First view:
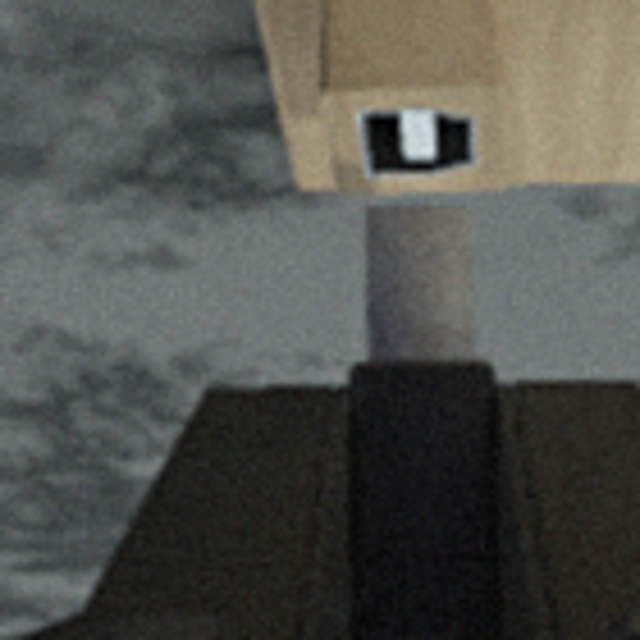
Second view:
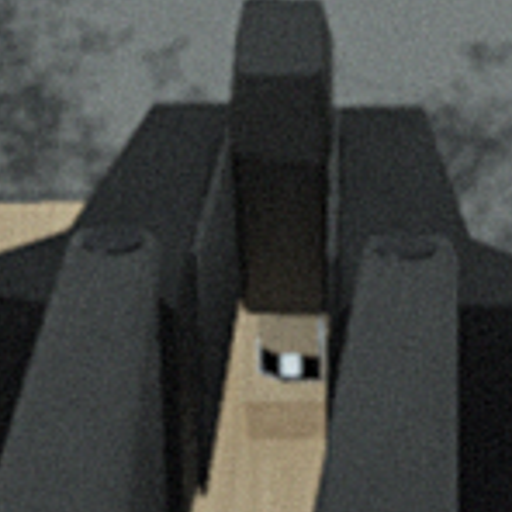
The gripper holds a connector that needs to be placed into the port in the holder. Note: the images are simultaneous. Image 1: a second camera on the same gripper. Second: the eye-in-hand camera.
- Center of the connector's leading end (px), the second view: (289, 328)
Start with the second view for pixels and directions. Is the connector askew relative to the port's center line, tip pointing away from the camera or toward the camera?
Toward
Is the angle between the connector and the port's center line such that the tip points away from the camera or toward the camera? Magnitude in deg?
10° toward
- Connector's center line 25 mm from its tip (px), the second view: (285, 202)
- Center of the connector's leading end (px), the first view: (418, 222)
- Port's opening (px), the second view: (290, 349)
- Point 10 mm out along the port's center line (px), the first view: (418, 261)
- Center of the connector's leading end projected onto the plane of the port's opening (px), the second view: (290, 349)
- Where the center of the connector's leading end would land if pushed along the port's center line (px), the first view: (418, 142)
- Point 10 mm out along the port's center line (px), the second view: (289, 318)
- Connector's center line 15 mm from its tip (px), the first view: (422, 425)
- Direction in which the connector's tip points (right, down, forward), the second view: [-0.02, 0.61, 0.79]
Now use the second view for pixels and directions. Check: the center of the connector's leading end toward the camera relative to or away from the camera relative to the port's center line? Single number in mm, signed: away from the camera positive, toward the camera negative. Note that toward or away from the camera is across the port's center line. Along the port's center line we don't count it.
0.0
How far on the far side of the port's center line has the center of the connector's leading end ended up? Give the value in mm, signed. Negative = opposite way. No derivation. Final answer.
0.0
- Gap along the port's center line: 6.9 mm
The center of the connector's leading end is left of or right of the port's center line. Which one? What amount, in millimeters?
0.0 mm
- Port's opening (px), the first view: (418, 142)
